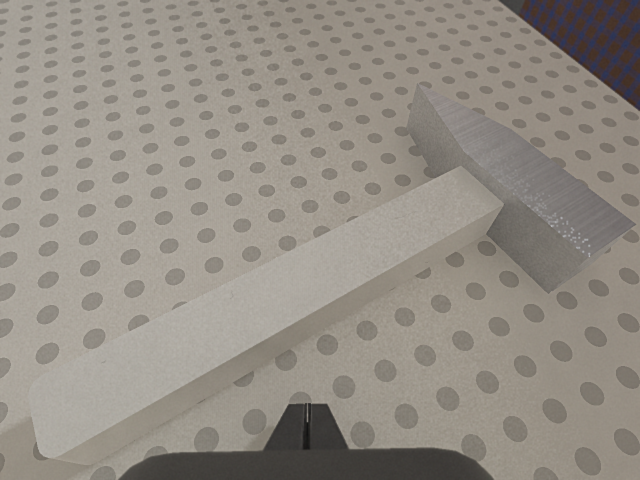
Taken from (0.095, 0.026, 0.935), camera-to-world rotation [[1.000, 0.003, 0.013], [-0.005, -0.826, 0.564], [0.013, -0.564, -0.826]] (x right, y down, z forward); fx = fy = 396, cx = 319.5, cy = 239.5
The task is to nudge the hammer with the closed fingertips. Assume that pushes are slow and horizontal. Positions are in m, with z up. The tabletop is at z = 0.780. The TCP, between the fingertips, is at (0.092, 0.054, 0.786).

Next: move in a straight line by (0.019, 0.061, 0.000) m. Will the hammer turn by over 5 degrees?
Yes.

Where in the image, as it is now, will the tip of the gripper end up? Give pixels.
(353, 265)

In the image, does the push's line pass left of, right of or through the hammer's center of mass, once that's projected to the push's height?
Left of it

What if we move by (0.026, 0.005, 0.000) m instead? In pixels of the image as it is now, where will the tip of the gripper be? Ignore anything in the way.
(380, 400)

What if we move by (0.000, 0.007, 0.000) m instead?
(308, 393)

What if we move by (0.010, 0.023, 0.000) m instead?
(335, 351)

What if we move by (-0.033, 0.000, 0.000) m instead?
(213, 415)
